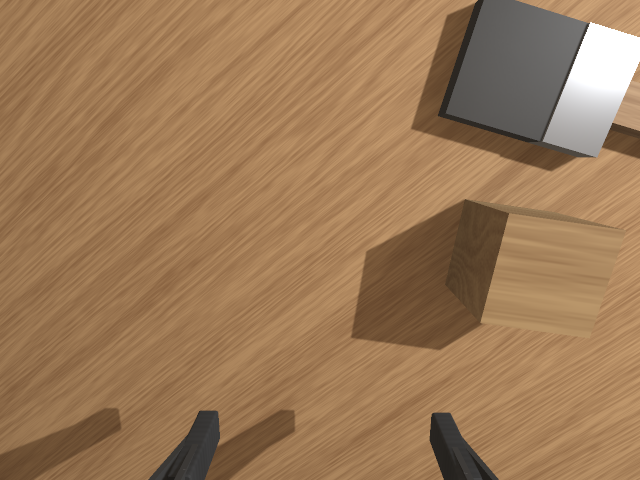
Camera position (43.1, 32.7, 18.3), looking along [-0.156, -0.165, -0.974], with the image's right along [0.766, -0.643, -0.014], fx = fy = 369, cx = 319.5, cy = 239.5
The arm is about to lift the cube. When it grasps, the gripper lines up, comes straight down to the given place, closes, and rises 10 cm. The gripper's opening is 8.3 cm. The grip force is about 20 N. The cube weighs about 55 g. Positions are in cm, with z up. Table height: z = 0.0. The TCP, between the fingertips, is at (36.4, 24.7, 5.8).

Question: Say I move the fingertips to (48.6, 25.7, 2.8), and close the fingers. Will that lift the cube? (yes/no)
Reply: no

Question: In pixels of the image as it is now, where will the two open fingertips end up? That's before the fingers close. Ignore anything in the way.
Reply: (433, 198) and (634, 198)

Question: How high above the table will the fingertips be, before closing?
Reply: 2.8 cm
